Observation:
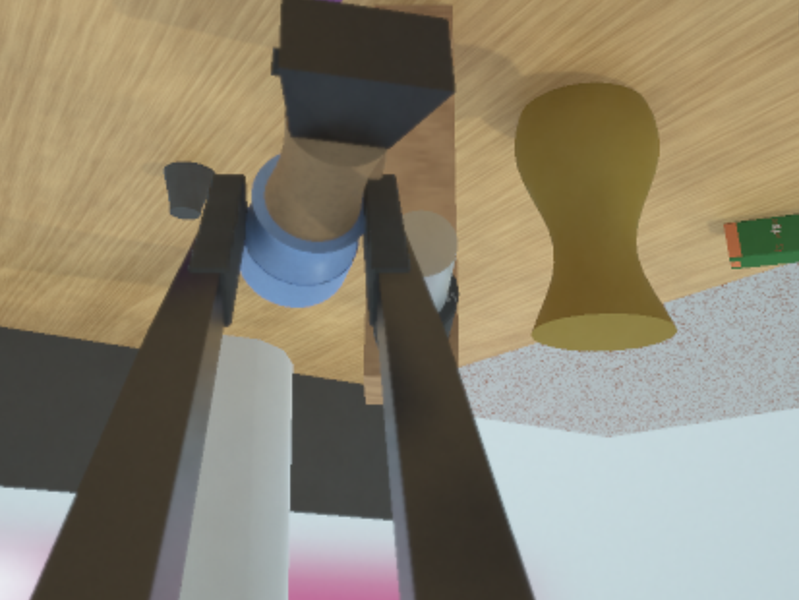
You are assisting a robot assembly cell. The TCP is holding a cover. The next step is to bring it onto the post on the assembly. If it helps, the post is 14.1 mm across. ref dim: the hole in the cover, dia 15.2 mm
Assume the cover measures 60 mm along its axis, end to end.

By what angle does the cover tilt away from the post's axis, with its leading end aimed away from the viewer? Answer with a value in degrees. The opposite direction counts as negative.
-7
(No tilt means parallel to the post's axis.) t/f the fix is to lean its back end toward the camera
true
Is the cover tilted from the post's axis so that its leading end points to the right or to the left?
Left
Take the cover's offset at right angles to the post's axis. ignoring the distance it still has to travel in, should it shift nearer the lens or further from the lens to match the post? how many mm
further from the lens, 2.2 mm
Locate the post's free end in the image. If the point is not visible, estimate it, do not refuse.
(421, 243)
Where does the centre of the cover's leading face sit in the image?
(292, 256)
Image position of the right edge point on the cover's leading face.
(347, 260)
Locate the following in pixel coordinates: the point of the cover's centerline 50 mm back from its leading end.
(350, 90)
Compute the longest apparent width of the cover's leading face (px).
112 px
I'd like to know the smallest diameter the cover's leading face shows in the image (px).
97 px
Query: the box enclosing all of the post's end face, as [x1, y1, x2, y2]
[386, 210, 457, 276]
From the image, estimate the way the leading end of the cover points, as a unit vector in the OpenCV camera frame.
[-0.20, 0.53, 0.82]
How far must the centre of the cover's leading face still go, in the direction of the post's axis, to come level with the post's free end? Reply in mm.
3.2 mm
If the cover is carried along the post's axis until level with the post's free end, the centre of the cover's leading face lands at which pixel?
(294, 262)
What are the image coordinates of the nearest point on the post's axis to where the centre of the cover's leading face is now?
(422, 236)
